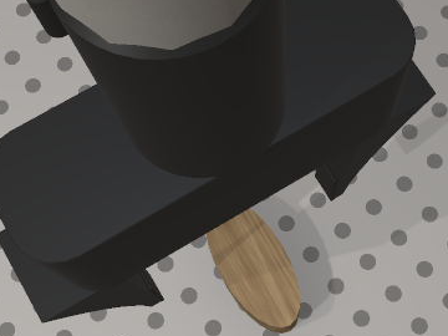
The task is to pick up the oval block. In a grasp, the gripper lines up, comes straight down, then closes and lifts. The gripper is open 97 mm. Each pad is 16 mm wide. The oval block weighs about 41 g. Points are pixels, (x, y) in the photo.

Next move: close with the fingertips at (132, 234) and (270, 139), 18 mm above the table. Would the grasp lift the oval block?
No.
